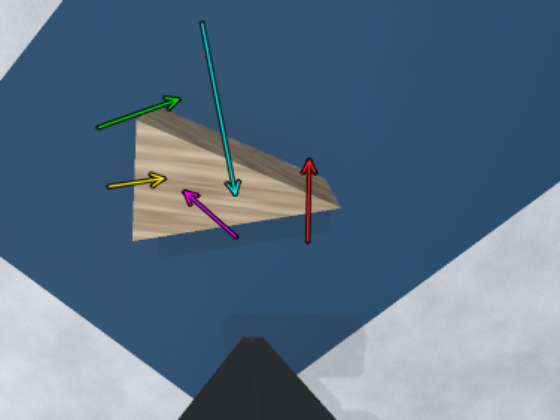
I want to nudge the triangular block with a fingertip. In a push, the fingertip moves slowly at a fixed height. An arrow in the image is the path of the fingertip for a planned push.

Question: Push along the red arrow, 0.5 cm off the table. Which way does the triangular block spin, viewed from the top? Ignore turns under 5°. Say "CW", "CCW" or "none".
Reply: CCW
